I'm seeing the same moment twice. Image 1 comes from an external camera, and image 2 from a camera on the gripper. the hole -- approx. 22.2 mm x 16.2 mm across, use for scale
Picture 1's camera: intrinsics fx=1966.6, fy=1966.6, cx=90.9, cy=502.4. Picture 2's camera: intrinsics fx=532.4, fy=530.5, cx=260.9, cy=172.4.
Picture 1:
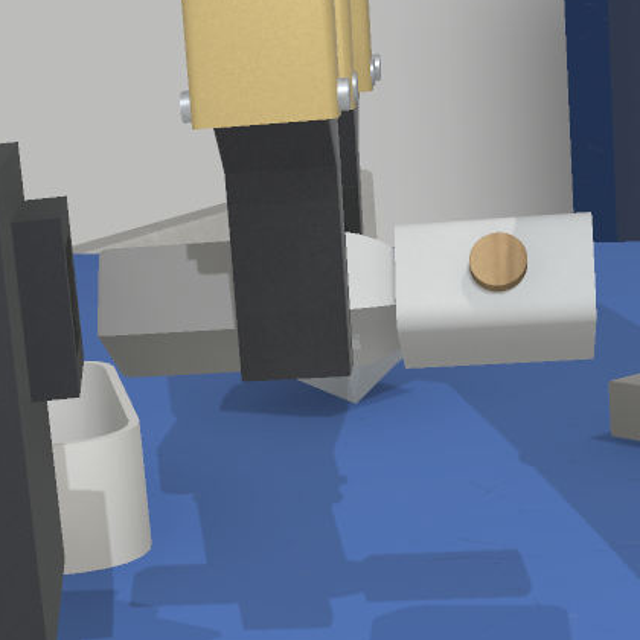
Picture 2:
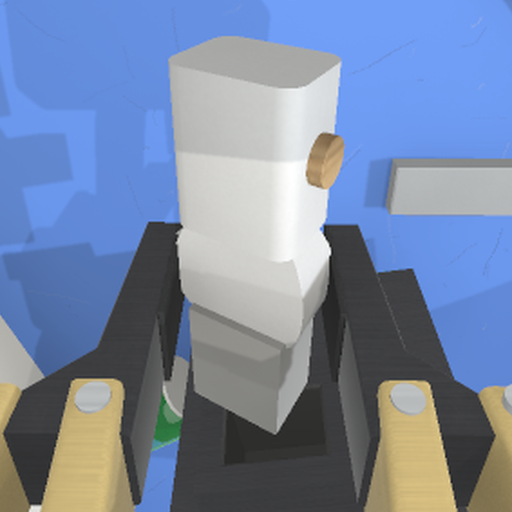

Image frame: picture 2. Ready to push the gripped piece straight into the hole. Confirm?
No. Swing the gripped piece's back end 11° to the left, pivoting on its tip. Roll it 30° anticlockwise, as seen from its back end. Shift the gripped piece 3 mm to the right and 6 mm toward the viewer. Then slide it straight in.
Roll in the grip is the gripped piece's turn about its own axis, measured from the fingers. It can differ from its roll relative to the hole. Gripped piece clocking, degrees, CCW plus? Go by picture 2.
-30°
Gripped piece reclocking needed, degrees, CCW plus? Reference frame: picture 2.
+30°
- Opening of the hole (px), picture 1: (73, 292)
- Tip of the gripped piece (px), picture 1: (110, 315)
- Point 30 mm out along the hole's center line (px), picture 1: (255, 274)
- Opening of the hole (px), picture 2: (273, 422)
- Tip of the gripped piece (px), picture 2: (251, 389)
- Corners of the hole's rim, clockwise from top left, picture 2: (227, 396), (319, 386), (326, 452), (223, 462)
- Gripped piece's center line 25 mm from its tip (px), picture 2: (252, 309)
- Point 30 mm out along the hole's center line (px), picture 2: (250, 330)
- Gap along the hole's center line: 6 mm
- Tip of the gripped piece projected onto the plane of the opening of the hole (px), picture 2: (255, 404)
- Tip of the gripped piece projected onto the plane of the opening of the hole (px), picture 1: (76, 318)
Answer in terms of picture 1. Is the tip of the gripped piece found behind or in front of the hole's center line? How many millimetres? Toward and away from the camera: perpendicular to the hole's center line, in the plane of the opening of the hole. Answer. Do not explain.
5 mm behind
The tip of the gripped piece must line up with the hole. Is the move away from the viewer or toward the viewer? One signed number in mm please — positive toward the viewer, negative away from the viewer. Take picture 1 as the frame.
5
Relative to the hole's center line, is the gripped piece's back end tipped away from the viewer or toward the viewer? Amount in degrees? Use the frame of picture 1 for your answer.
10° toward
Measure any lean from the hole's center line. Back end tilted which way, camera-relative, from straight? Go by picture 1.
Toward the camera.
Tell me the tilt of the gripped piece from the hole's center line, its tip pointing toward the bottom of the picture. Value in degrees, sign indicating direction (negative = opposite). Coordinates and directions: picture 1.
-2
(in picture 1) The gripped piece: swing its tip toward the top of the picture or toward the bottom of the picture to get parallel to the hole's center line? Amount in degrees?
2° down
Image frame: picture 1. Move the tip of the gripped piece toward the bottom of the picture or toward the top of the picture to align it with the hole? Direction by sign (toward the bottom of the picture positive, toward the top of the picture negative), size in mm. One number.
-4
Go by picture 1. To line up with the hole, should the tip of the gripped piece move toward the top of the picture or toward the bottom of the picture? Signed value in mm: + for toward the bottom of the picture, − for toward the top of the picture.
-4
